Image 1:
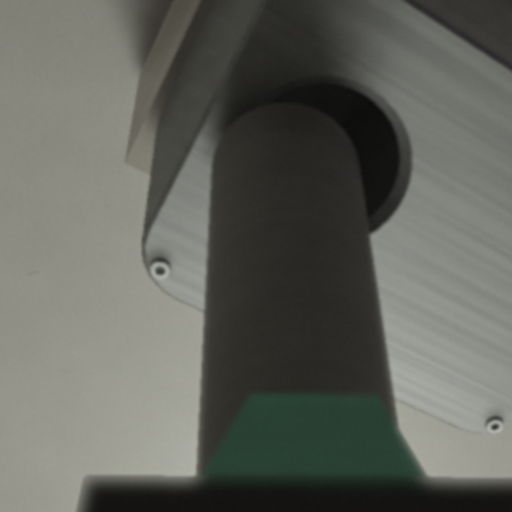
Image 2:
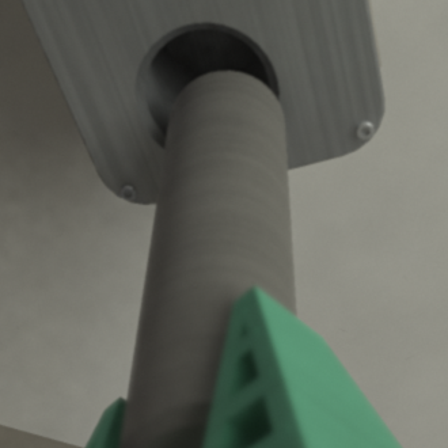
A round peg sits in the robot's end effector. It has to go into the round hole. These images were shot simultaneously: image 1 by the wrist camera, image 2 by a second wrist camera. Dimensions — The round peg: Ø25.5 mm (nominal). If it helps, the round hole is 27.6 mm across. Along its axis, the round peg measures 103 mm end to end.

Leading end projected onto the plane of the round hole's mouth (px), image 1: (285, 164)
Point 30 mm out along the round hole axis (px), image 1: (332, 259)
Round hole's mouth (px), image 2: (207, 97)

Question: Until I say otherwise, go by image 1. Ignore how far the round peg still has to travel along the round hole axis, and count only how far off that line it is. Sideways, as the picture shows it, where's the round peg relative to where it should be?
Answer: Too far left
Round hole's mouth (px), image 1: (322, 167)
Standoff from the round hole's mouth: 2.4 mm
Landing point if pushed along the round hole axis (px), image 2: (227, 119)

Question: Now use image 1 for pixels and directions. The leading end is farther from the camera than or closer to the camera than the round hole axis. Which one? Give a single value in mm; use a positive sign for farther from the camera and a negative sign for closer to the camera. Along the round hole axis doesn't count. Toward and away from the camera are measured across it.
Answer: -1.0
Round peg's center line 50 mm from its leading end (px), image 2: (221, 254)
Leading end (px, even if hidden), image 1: (285, 171)
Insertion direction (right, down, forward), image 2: [0.02, -0.71, 0.70]
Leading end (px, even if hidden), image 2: (227, 124)
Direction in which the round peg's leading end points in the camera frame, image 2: [0.02, -0.71, 0.70]

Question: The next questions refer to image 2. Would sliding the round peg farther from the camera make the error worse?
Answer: Yes

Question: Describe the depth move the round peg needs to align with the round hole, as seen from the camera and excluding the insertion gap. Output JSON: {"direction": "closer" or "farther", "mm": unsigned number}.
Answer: {"direction": "closer", "mm": 4.6}
